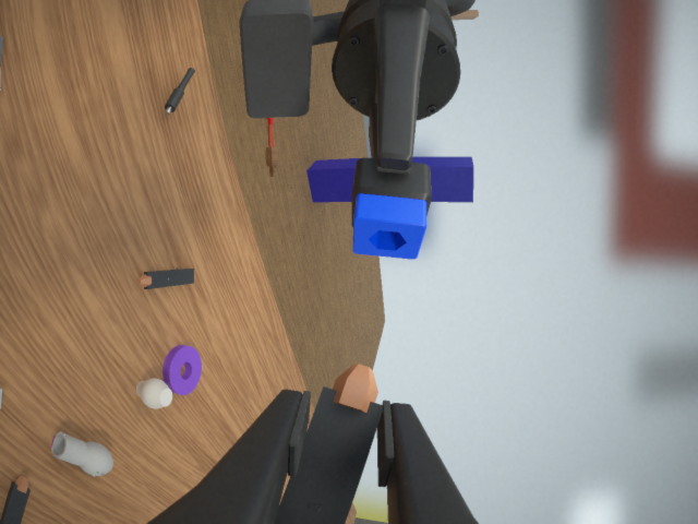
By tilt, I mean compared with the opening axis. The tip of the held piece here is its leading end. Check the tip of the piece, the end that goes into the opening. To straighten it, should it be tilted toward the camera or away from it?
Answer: Toward the camera
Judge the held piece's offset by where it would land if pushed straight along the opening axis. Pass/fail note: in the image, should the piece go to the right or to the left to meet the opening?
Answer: To the right
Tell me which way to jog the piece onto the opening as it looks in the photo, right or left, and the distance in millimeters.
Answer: Right, 3.6 millimeters
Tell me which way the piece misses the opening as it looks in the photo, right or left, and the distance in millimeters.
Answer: Left, 3.6 millimeters
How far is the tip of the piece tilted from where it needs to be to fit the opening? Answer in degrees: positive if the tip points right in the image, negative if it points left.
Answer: +11°
